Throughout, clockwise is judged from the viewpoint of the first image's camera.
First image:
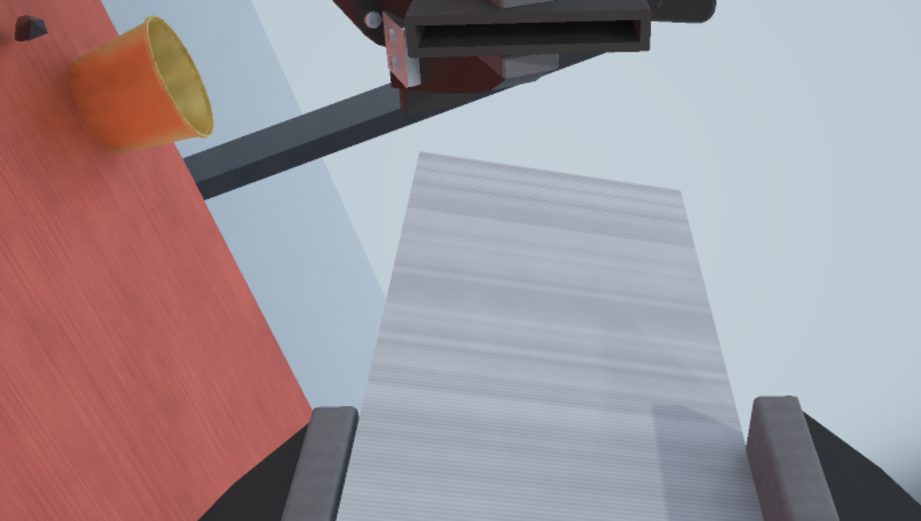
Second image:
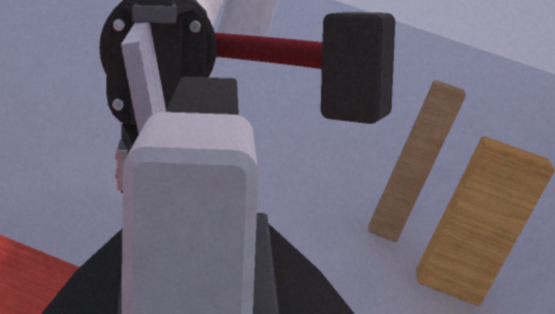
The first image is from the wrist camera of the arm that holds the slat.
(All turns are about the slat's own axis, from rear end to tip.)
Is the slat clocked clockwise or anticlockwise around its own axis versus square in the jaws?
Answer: clockwise

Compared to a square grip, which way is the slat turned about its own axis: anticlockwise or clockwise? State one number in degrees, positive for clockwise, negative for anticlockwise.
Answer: 11.5

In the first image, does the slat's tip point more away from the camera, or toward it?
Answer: away
